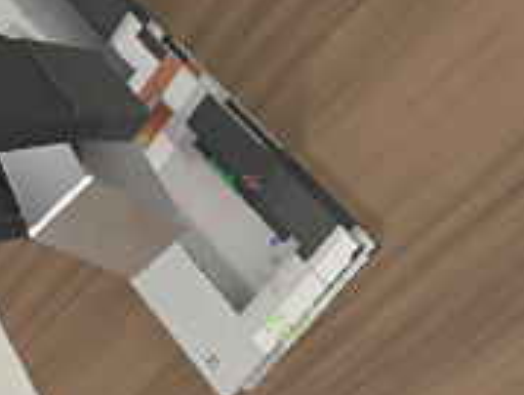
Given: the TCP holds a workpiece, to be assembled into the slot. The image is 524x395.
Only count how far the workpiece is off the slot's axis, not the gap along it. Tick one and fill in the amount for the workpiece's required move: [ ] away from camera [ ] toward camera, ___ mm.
Toward camera, 4.8 mm
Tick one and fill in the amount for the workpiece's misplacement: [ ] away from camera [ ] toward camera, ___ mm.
Away from camera, 4.8 mm
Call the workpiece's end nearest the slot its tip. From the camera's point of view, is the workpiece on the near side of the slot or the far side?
The far side.
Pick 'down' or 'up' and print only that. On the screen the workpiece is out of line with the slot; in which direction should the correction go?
down
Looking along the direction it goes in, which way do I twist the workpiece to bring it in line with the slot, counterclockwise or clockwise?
Twist it 4° counterclockwise.
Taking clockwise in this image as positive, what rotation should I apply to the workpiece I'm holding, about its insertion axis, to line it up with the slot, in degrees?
-4°
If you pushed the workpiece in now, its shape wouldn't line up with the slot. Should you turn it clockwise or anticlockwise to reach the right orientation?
Turn it anticlockwise.
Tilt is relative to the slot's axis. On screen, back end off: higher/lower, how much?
Higher, 18°
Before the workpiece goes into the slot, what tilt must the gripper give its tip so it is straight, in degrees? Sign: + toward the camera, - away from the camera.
-3°
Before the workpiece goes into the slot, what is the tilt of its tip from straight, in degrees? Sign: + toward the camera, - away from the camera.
+3°
